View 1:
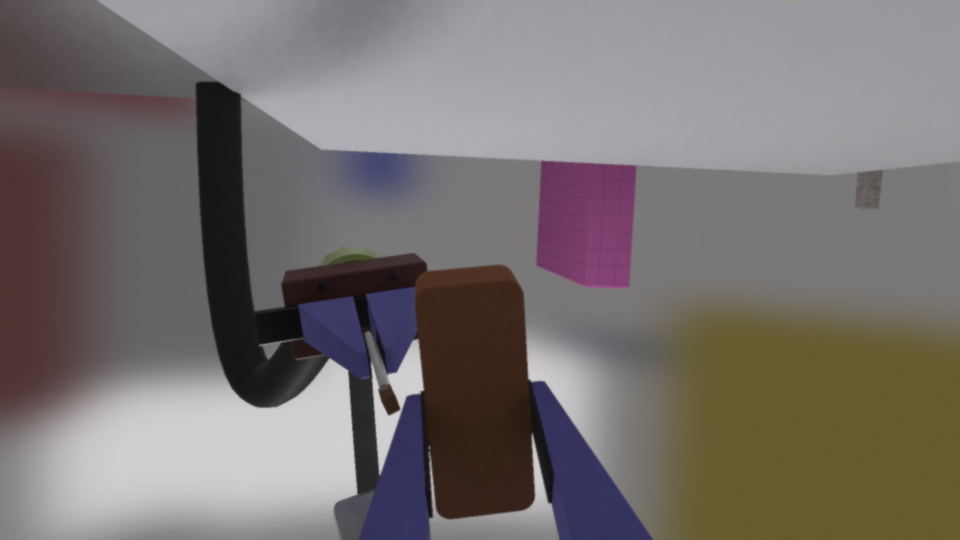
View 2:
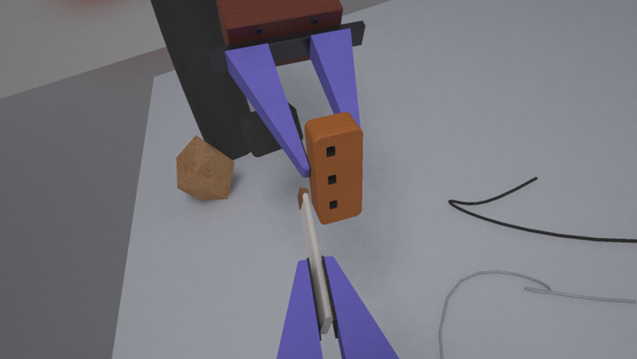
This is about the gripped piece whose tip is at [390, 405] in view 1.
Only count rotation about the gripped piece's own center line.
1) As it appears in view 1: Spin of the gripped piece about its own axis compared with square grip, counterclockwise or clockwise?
Counterclockwise
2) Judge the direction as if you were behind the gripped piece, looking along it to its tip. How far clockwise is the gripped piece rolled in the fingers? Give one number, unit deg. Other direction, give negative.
17
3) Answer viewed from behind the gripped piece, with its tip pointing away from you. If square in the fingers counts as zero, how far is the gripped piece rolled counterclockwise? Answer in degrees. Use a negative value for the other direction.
-17
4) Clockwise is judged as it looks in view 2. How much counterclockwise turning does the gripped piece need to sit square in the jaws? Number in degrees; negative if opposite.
17
